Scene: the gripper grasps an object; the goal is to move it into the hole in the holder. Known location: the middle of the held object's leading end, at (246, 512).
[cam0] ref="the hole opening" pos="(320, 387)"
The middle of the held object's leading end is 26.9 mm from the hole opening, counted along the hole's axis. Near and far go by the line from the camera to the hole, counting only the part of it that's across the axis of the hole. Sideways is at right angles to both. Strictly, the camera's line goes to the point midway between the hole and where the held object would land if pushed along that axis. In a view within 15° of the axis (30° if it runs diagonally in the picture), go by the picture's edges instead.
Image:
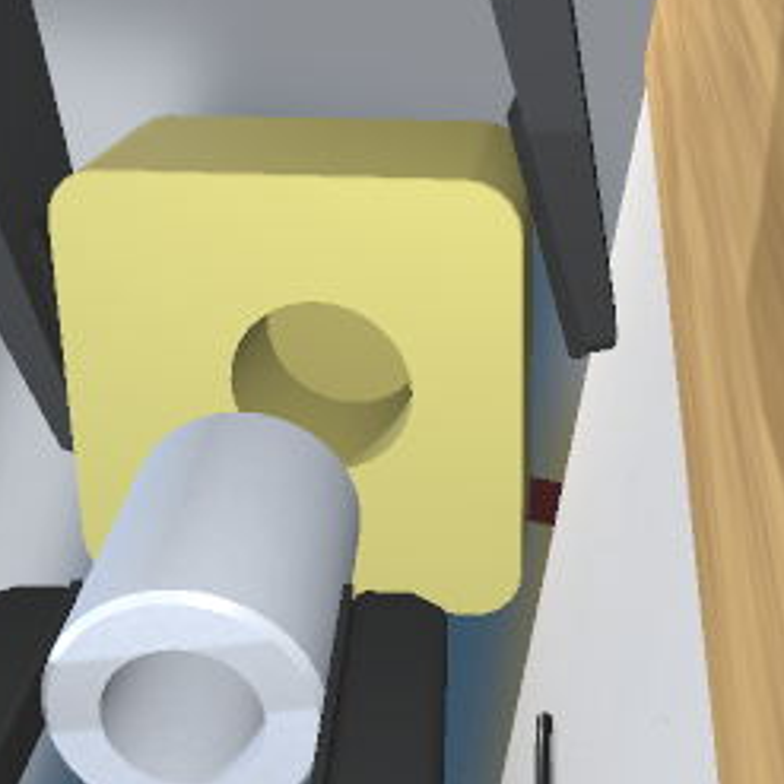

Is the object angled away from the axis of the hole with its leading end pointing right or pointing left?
Left

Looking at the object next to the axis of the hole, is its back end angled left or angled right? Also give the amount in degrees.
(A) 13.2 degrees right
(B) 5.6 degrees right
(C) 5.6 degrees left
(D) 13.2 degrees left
B

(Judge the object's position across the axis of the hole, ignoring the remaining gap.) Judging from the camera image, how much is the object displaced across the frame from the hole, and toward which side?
1.3 mm toward the left

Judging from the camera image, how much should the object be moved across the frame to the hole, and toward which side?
1.3 mm toward the right

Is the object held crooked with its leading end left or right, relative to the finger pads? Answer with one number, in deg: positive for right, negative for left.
0.0

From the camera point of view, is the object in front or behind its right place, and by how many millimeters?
In front, 2.8 mm

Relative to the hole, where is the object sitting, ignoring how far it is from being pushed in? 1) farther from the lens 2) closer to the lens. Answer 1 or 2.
2
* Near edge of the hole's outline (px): (355, 312)
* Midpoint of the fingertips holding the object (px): (214, 606)
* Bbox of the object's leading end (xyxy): [133, 412, 360, 607]
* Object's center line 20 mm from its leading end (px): (188, 700)
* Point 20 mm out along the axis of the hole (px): (270, 496)
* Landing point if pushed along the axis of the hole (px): (319, 362)
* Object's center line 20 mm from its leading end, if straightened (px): (160, 691)
